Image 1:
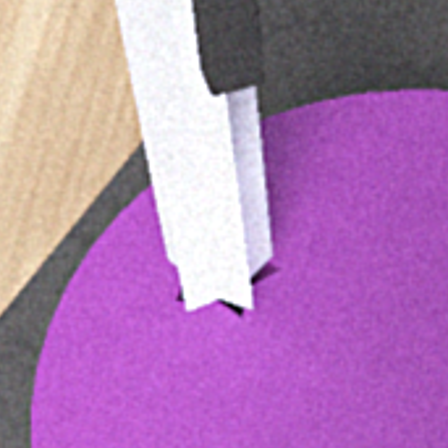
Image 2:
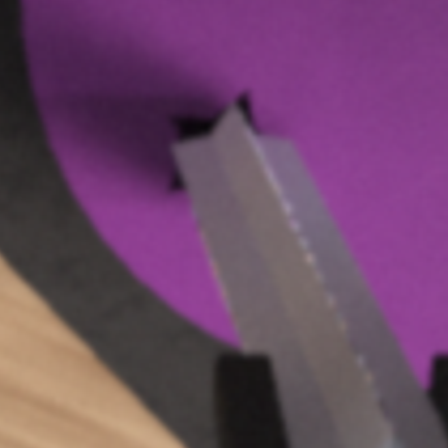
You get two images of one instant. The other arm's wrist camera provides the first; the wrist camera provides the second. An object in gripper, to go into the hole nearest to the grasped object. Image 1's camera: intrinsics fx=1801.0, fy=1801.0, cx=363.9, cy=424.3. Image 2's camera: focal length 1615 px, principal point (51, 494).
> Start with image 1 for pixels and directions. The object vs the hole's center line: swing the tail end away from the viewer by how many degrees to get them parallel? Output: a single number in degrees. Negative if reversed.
+4

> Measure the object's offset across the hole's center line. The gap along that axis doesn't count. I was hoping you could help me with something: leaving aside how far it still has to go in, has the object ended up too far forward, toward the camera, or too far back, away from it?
forward

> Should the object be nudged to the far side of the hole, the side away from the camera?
Yes

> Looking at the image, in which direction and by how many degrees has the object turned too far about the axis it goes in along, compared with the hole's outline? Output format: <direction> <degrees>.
counterclockwise 18

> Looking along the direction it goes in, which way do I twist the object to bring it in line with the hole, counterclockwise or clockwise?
Twist it 18° clockwise.

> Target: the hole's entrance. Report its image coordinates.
(223, 270)

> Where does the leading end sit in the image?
(220, 273)

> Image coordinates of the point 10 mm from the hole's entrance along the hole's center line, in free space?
(218, 235)

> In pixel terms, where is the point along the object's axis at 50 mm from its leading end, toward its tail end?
(192, 94)

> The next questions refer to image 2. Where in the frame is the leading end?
(229, 158)

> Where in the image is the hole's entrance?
(223, 153)

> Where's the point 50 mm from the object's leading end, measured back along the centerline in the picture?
(303, 329)

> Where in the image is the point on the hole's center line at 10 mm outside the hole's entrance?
(231, 180)

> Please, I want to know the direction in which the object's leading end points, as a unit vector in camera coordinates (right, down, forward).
[-0.08, -0.57, 0.82]

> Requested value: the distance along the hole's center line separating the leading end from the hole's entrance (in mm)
0.6 mm

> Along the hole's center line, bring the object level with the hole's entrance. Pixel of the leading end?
(228, 157)

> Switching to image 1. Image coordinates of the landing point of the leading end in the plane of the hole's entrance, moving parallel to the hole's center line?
(220, 275)
